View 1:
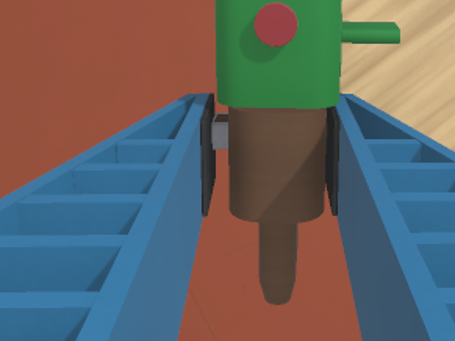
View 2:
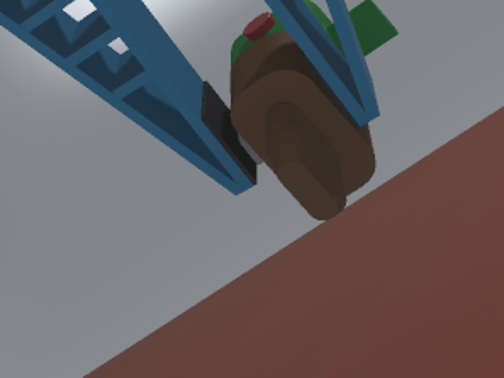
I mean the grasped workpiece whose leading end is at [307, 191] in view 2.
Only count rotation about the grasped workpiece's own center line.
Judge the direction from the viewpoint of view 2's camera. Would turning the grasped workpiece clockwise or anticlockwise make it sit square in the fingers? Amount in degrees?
4 degrees clockwise
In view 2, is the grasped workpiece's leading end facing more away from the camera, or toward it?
toward
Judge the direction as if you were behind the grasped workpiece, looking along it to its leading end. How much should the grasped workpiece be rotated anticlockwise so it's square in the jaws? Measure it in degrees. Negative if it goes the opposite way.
+4
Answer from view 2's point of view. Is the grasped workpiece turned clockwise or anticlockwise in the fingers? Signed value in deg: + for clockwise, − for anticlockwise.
-4
